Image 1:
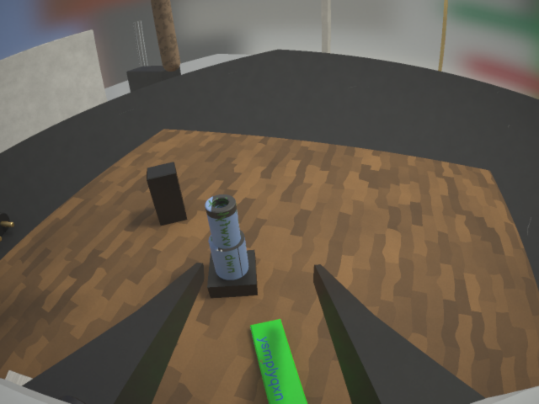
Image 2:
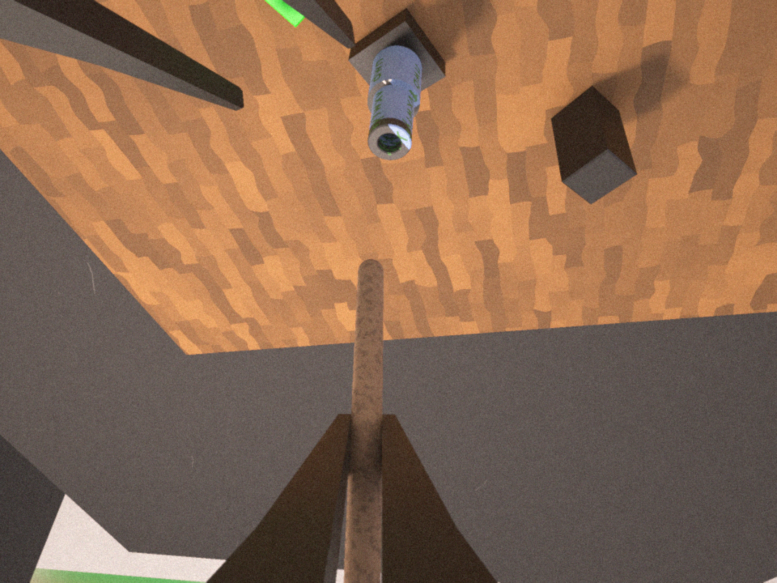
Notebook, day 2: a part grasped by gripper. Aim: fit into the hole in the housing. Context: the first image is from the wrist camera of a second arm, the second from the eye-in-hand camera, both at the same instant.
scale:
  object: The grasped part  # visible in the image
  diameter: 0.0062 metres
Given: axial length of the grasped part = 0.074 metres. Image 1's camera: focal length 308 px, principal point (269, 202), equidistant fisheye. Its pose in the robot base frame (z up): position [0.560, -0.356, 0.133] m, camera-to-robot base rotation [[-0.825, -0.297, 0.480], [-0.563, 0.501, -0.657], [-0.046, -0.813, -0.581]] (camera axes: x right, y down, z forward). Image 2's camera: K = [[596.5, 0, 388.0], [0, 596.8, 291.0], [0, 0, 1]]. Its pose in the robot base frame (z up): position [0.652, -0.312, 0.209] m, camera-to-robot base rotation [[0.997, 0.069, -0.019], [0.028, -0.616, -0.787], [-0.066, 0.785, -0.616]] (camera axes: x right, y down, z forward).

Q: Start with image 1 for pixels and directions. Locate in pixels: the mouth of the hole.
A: (220, 202)
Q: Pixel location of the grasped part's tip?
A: (173, 71)
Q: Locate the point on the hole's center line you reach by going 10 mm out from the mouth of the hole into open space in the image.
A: (217, 183)
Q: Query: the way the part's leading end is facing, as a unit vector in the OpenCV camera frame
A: [0.10, 0.83, 0.55]
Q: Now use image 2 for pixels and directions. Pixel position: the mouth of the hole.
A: (389, 143)
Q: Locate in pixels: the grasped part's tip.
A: (371, 262)
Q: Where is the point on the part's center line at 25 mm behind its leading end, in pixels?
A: (368, 350)
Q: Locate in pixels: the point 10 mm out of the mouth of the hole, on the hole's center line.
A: (387, 163)
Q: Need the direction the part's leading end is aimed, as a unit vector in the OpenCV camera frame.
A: [0.00, -0.78, 0.62]
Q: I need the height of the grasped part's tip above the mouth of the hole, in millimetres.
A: 62
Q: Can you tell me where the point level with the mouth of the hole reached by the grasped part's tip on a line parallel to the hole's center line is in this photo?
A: (388, 107)
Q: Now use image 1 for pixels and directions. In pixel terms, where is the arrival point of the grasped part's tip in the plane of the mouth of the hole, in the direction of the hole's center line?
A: (200, 218)
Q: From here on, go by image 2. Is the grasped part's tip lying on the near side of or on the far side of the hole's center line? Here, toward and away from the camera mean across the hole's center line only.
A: Near side
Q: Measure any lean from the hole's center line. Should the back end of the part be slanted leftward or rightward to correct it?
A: It should be slanted leftward.
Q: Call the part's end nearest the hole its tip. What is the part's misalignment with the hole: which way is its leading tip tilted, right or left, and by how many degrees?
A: Left, 4 degrees
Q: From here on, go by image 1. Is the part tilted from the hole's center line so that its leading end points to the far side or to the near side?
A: Near side
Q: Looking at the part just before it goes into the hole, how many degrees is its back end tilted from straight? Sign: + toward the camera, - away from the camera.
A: -2°
